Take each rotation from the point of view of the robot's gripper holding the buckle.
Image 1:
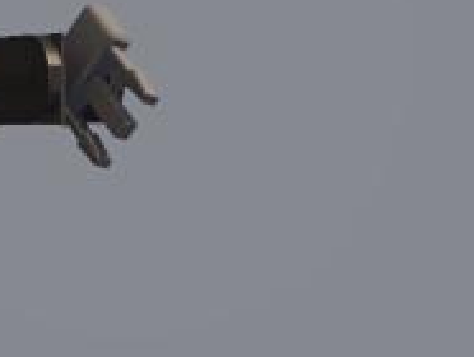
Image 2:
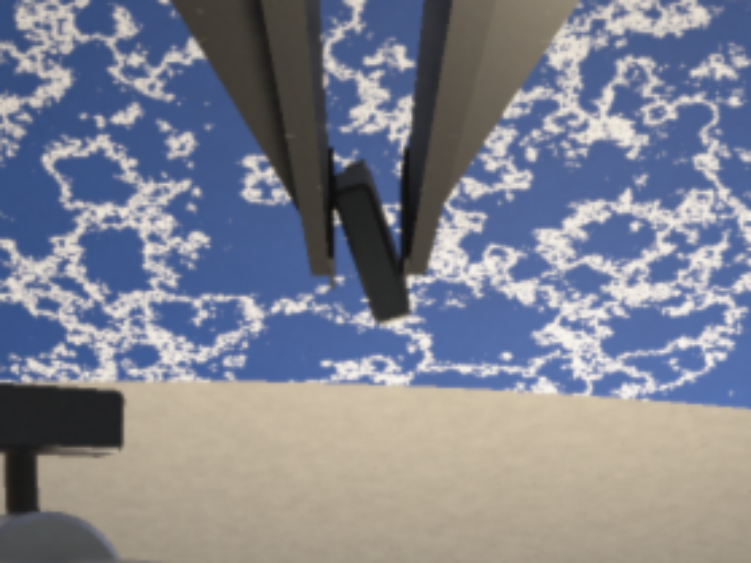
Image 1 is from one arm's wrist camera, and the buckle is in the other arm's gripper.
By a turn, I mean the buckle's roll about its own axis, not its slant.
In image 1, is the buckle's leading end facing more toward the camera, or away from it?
Toward
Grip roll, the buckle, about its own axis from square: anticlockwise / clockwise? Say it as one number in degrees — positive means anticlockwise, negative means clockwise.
18
